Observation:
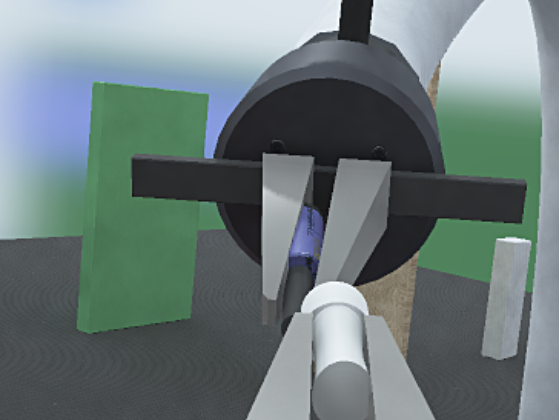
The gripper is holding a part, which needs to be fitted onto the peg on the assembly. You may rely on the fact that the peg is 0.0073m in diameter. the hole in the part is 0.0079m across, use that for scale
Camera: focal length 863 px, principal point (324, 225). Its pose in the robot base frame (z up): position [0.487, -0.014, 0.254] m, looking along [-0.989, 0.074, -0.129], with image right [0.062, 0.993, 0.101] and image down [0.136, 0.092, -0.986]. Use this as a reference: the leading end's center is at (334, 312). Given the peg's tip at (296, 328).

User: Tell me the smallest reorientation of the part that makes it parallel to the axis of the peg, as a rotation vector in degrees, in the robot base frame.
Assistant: [0, 5, -1]
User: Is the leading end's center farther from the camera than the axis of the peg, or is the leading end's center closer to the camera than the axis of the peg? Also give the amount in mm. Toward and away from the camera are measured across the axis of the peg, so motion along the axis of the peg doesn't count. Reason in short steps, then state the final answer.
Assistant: Leading end at (334, 312), peg at (296, 328)
Gap along the axis ≈ 9.5 mm
Pushed straight on, it lands at (333, 293)
Its miss has a component of 35.6 px closer to the camera
Scale that way ≈ 3.97 px/mm
Offset = 35.6 / 3.97 = 9.0 mm
Final answer: 9.0 mm closer
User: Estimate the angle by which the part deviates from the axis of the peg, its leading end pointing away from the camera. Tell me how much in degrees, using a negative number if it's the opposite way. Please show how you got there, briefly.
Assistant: If it were straight, the part would be seen about 27° from end-on
It's seen about 22° from end-on
Its back end leans 27 - 22 = 5° closer to the camera, so its leading end points farther from the camera
Final answer: 5
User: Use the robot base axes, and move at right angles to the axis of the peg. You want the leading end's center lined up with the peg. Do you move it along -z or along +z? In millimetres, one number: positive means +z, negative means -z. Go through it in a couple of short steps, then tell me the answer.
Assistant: Move right ≈ -8.3 mm, along [0.05, 0.99, 0.09]
Move farther from the camera ≈ 9.0 mm, along [-0.23, 0.10, -0.97]
z: -8.3 × 0.09 + 9.0 × -0.97 = -9.5 mm
Final answer: -9.5
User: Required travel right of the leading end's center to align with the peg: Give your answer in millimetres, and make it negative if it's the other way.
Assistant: -8.3
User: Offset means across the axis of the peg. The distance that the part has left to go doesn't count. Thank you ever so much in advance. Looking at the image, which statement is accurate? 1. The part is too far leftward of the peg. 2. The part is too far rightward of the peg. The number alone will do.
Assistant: 2
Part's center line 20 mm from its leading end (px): (338, 351)
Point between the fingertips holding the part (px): (337, 329)
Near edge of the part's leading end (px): (334, 281)
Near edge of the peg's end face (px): (296, 314)
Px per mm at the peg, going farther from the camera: 3.9
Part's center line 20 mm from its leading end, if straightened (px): (336, 359)
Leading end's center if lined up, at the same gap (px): (295, 349)
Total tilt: 5°
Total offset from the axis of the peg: 12.3 mm
